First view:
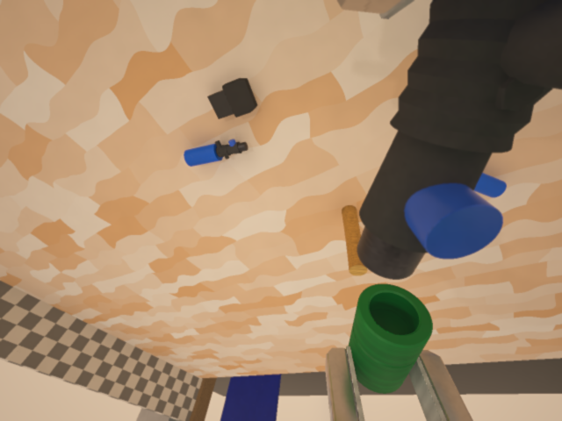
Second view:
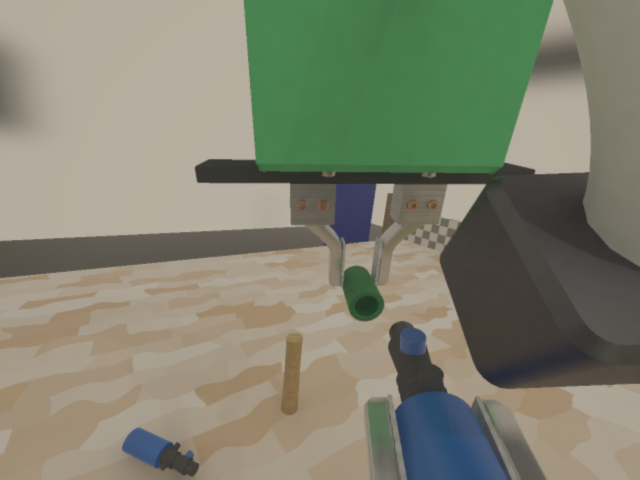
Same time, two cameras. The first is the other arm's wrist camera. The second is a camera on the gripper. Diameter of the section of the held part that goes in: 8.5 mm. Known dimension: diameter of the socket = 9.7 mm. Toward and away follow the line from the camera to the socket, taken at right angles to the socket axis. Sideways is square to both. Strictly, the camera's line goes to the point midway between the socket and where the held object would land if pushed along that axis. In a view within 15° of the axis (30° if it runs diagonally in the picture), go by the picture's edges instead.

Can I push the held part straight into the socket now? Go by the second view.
Not yet. Swing the held part's rear end 7° to the right and 4° away from the viewer, pivoting on its tip. Move the held part 0.75 cm to the left. Then slide it straight in.
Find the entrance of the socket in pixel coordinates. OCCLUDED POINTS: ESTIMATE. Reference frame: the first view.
(393, 311)
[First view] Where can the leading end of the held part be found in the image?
(384, 258)
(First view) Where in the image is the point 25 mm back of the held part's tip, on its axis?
(476, 67)
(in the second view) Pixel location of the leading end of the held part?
(401, 331)
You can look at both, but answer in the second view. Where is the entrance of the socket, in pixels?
(366, 306)
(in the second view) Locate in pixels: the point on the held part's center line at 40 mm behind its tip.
(449, 471)
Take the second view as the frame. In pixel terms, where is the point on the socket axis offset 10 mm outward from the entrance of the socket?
(373, 322)
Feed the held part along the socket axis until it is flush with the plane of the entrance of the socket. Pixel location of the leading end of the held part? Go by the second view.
(384, 298)
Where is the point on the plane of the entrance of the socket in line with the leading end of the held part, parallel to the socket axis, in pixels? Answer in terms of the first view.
(365, 326)
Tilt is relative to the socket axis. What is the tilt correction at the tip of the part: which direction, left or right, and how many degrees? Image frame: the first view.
Right, 7°
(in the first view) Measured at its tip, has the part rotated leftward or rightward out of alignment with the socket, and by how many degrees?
Leftward, 7°
